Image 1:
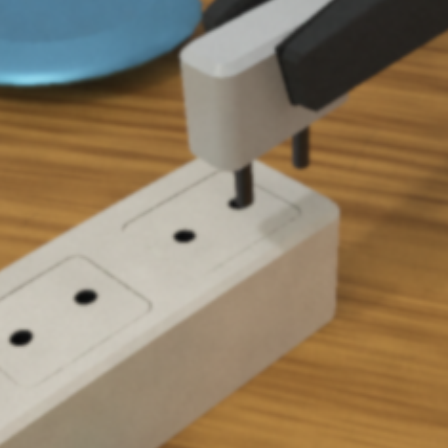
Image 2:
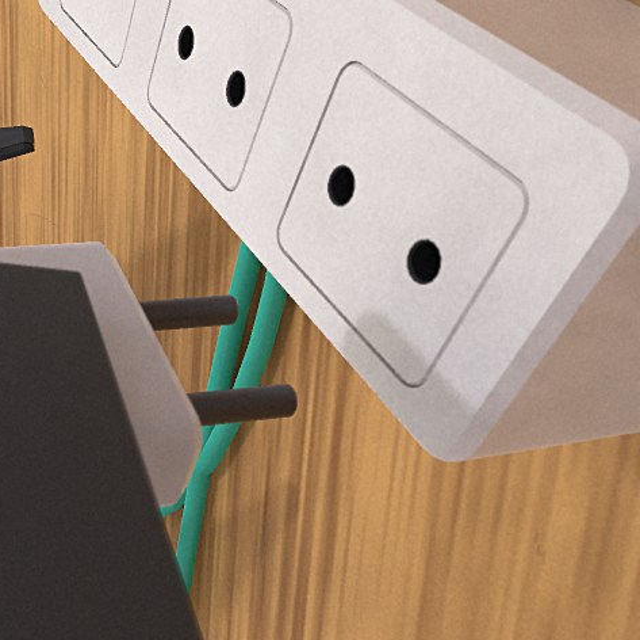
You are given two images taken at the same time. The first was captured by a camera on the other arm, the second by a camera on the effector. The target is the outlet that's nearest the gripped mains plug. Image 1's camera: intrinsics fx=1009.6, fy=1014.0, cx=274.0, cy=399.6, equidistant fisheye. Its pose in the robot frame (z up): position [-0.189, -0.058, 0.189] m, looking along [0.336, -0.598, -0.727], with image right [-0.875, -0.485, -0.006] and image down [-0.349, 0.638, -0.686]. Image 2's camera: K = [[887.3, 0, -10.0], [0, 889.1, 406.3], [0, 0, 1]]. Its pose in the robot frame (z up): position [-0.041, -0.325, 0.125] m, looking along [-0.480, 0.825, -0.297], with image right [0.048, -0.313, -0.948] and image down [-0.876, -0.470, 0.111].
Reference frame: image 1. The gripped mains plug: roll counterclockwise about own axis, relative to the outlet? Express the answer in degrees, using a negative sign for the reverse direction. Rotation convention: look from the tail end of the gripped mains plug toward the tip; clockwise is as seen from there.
-1
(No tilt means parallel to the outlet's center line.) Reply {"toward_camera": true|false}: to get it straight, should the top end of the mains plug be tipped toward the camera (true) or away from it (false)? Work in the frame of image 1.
{"toward_camera": false}
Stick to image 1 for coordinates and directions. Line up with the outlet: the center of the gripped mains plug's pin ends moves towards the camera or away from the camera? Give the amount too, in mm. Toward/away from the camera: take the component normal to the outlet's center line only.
Away, 8 mm
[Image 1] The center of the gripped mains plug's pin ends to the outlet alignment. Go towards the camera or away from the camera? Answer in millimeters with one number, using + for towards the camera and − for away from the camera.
-8
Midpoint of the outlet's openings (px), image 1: [212, 219]
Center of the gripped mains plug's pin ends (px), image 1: [273, 183]
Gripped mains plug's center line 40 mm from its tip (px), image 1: [269, 41]
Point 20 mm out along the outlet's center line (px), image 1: [208, 153]
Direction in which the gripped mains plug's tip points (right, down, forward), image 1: [0.02, 0.61, 0.79]
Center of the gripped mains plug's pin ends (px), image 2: [260, 352]
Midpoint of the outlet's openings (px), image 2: [380, 221]
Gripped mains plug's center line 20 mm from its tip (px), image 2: [123, 364]
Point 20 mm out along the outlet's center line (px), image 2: [253, 229]
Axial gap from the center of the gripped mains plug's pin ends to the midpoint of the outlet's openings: 16 mm
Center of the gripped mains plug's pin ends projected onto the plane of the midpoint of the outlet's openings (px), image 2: [355, 342]
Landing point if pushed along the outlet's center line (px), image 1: [274, 236]
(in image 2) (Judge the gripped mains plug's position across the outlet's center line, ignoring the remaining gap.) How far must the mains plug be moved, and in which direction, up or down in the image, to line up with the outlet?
16 mm up
